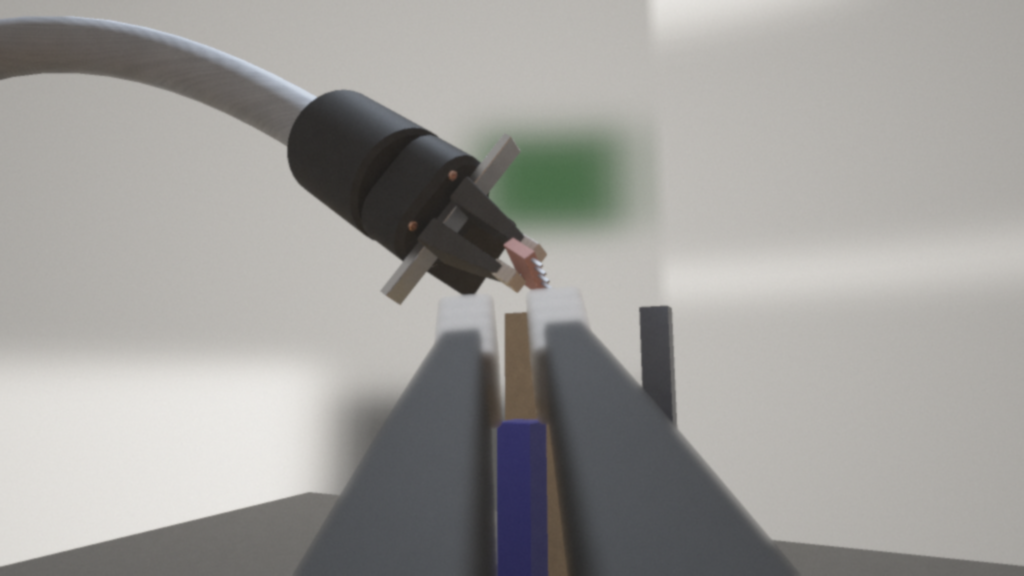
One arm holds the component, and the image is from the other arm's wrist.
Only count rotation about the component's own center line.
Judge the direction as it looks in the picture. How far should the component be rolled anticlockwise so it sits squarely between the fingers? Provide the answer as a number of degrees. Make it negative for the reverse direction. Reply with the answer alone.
17.7
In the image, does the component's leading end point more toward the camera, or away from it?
Toward
